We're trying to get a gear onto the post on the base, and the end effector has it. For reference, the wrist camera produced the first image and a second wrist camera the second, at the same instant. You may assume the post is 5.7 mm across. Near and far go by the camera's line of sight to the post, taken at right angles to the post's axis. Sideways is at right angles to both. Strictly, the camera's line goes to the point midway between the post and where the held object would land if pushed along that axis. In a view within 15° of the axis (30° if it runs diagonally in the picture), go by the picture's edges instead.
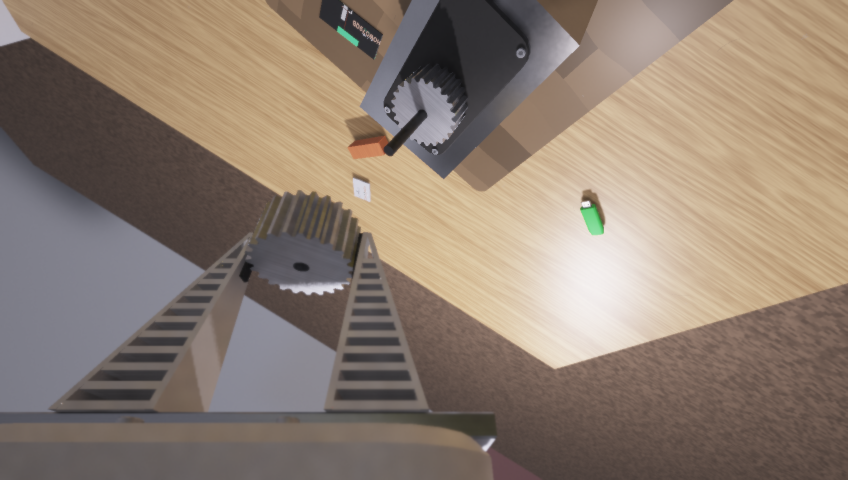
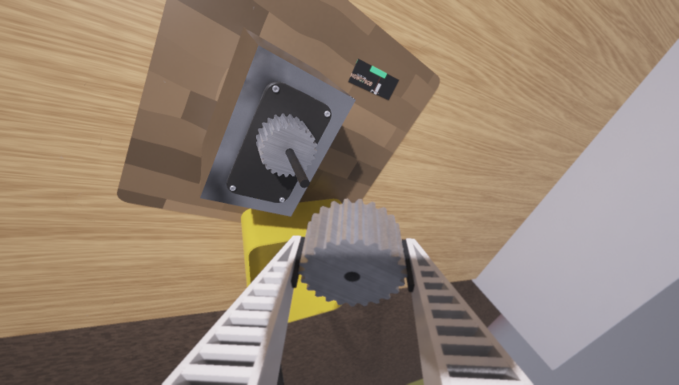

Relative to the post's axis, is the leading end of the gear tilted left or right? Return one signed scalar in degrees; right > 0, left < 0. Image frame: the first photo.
-19.3
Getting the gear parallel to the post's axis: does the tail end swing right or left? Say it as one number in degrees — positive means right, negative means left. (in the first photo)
-19.3
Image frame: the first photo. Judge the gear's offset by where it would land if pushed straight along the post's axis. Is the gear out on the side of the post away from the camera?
Yes
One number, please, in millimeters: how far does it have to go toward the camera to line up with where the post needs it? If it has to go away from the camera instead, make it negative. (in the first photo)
+9.6 mm
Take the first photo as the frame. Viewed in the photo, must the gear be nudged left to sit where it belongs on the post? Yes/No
No
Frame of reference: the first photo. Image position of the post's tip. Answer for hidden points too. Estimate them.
(388,151)
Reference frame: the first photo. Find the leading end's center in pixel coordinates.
(313,226)
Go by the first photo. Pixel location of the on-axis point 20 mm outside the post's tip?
(367,174)
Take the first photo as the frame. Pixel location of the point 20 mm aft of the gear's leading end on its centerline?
(301,265)
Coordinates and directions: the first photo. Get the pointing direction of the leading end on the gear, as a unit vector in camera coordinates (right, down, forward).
[0.00, -0.76, 0.65]
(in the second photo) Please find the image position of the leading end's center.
(353,234)
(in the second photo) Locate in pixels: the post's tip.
(304,183)
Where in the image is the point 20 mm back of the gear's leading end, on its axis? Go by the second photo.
(352,274)
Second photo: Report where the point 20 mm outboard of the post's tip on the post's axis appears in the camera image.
(315,204)
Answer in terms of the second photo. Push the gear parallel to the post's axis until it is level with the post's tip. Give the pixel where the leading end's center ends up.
(316,171)
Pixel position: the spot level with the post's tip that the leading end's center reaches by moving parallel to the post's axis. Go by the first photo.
(376,158)
